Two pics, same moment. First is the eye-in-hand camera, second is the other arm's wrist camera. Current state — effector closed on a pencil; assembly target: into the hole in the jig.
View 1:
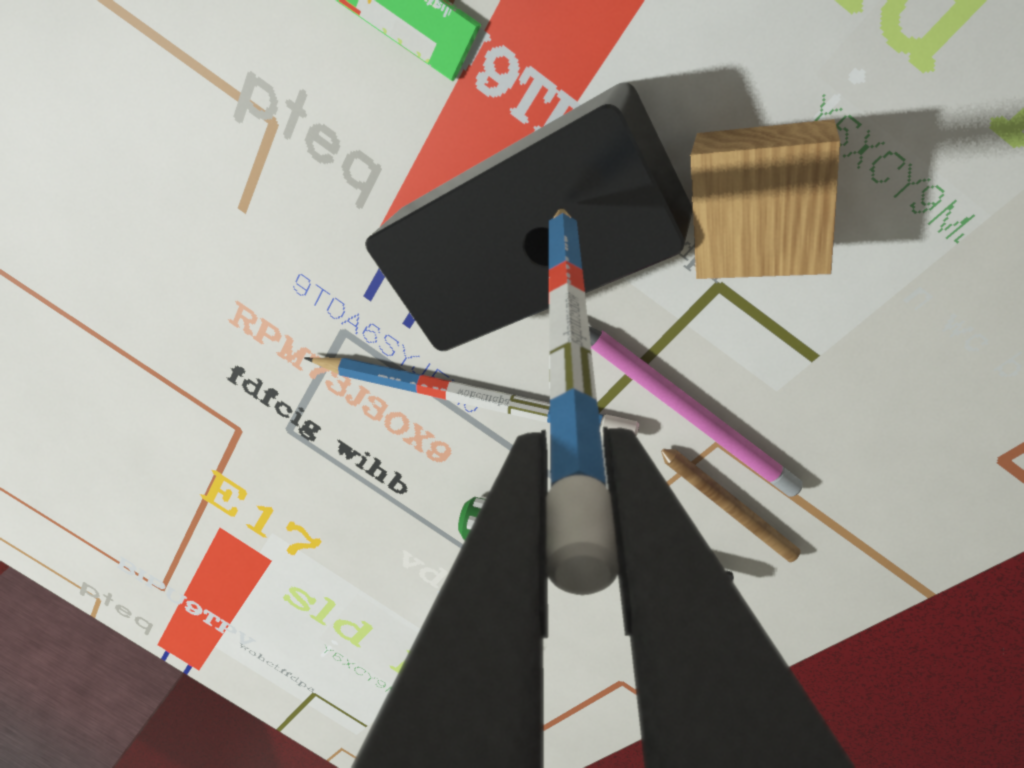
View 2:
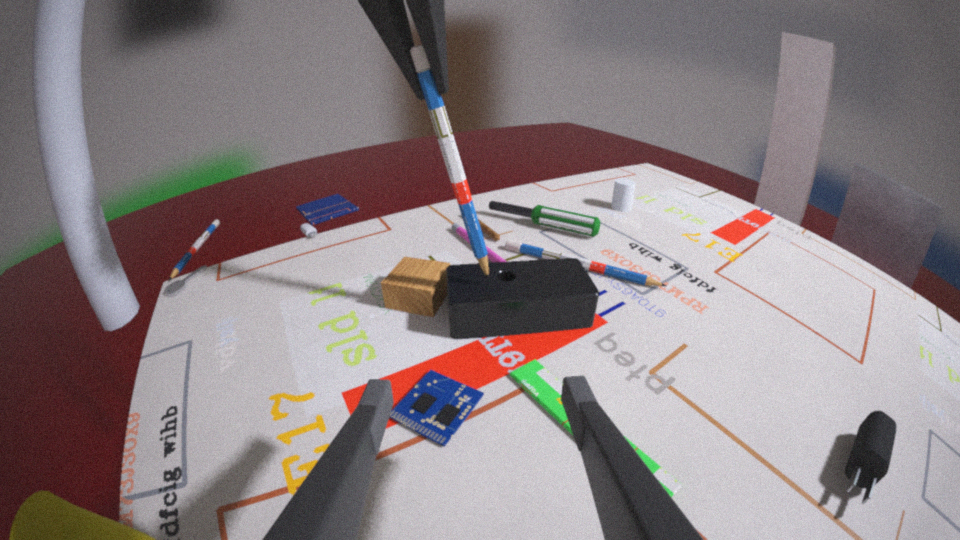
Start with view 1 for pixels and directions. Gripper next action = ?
Tilt the pencil's tail end 14 deg left and 5 deg down in the image, pivoting on its leading end. Move the pencil 6 mm left and 14 mm down in the image. Then slide it straight in.
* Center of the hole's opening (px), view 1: (543, 247)
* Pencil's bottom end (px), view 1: (561, 208)
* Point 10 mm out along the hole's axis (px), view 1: (534, 261)
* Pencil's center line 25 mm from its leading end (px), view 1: (563, 238)
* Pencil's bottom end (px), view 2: (488, 279)
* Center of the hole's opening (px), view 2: (506, 275)
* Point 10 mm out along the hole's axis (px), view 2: (506, 261)
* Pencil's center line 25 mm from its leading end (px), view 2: (477, 242)
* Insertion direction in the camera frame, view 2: [0.01, 0.85, 0.52]
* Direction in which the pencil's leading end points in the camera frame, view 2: [0.26, 0.84, 0.47]
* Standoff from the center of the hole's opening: 4 mm
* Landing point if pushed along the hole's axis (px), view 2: (488, 284)
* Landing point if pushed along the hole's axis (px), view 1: (564, 204)
